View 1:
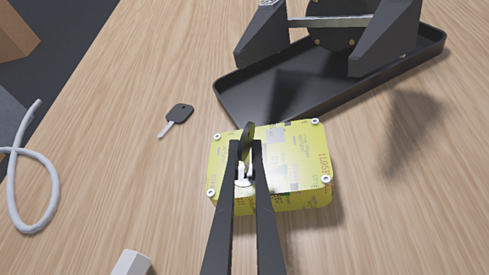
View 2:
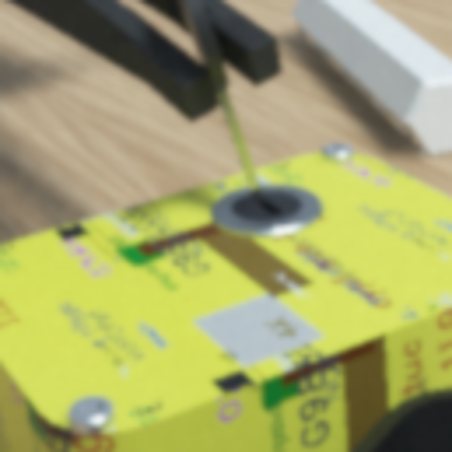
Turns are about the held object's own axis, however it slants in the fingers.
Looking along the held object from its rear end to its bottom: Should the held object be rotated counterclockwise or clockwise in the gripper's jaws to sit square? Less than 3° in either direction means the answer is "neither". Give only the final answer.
counterclockwise
